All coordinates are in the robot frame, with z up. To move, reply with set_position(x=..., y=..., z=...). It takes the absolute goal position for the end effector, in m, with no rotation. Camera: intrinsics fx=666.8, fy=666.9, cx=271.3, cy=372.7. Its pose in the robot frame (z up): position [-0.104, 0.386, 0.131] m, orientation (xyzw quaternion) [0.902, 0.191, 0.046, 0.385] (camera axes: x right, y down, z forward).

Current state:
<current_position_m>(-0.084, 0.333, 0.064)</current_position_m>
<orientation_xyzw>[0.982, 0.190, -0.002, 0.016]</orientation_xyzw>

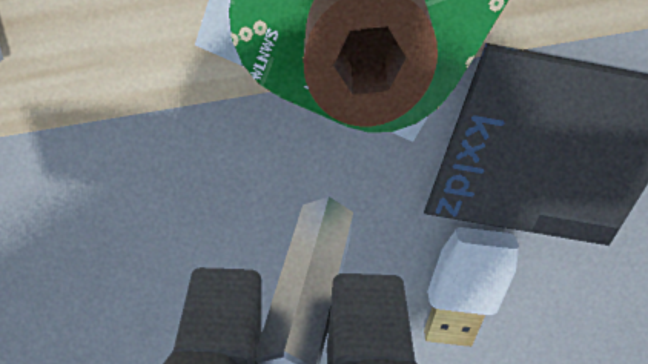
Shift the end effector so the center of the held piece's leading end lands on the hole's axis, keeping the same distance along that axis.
set_position(x=-0.089, y=0.355, z=0.064)
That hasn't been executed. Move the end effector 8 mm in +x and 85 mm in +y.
set_position(x=-0.076, y=0.418, z=0.064)
